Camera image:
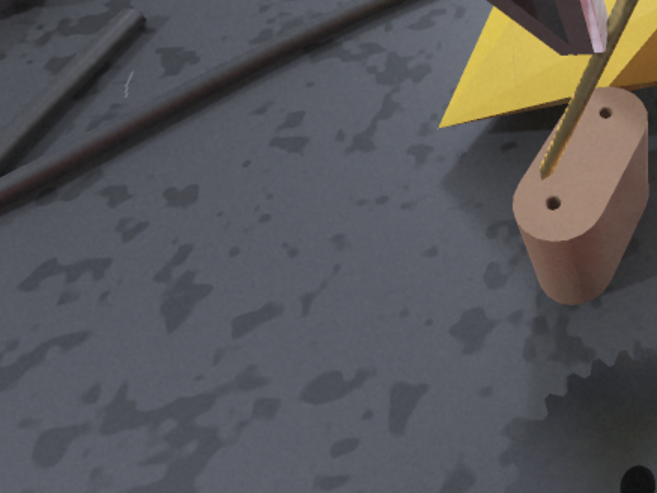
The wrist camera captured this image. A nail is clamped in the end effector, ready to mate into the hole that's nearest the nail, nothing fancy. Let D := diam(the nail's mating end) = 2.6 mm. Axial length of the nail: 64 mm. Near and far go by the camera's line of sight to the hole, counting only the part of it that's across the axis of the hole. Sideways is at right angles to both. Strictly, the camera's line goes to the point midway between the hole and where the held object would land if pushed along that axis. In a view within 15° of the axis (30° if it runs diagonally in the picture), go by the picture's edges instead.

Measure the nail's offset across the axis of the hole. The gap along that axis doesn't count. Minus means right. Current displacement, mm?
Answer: 0.9 mm
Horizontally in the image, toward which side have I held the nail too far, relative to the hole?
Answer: The left.
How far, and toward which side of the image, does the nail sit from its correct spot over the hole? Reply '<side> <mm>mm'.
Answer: left 0.9mm
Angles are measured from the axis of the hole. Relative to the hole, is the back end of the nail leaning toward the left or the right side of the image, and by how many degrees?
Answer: Toward the right side, 18.8 degrees
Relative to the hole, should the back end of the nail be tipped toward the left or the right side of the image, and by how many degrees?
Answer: Toward the left side, 18.8 degrees
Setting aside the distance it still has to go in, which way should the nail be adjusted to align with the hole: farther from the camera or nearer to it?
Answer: Farther
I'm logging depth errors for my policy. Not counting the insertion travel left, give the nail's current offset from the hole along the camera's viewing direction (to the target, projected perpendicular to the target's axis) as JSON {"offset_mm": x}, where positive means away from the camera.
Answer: {"offset_mm": -2.8}
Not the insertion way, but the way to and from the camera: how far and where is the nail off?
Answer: 2.8 mm too close to the camera
